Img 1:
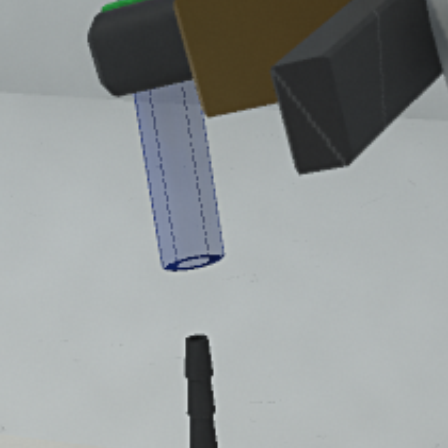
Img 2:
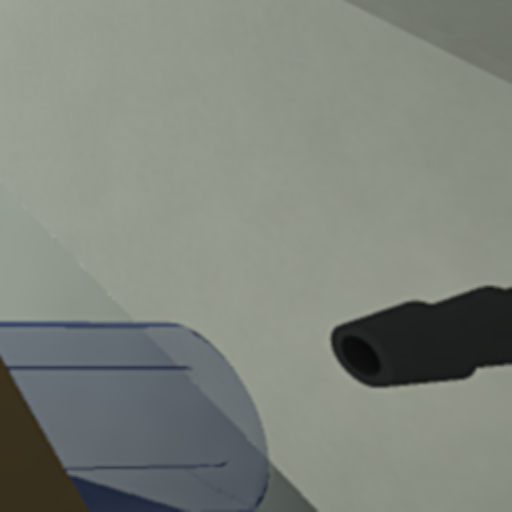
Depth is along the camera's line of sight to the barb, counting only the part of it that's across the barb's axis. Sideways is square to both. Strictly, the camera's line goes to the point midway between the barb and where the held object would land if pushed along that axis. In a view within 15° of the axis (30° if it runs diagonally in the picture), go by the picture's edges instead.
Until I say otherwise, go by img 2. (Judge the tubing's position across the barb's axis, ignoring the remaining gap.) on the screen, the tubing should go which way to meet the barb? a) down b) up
b
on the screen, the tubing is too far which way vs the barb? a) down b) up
a
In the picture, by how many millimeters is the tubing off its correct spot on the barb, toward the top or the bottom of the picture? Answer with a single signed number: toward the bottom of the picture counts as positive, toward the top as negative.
+1 mm
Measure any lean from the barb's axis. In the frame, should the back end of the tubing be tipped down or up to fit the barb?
down
